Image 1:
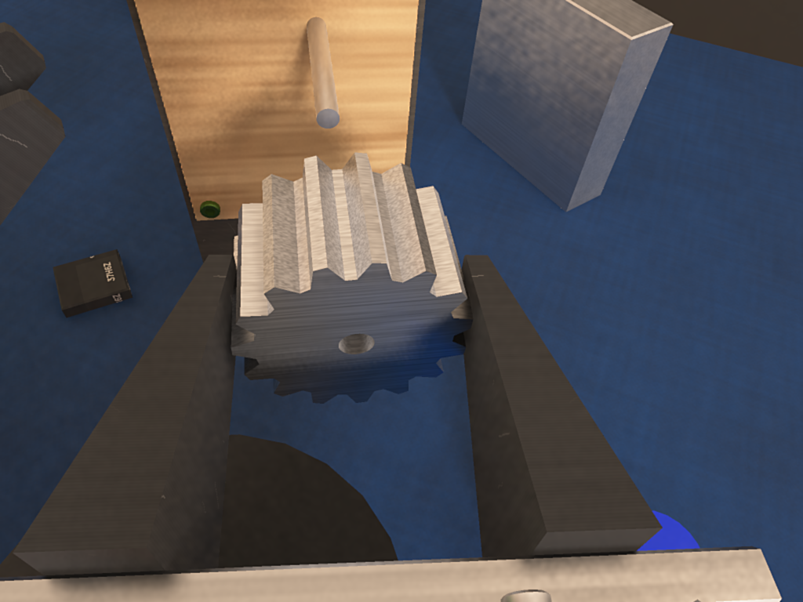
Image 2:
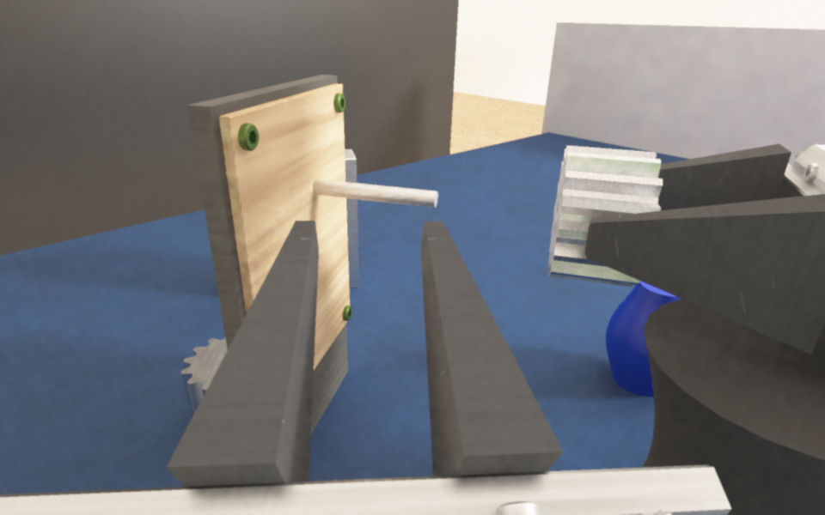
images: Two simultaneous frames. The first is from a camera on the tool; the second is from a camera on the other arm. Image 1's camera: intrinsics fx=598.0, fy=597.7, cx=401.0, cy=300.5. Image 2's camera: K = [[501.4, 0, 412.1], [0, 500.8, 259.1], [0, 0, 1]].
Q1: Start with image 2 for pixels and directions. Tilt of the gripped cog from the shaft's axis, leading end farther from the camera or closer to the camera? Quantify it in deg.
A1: 0°
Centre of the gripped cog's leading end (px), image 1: [343, 237]
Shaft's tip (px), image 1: [328, 118]
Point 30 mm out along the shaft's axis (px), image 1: [340, 214]
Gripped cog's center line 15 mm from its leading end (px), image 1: [351, 302]
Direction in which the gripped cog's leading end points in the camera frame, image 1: [-0.15, -0.78, 0.61]
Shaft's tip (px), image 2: [436, 199]
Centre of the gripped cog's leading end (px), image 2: [557, 211]
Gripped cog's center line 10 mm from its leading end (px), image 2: [592, 215]
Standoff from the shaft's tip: 36 mm
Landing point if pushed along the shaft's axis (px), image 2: [436, 199]
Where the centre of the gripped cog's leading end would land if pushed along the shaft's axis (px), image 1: [328, 118]
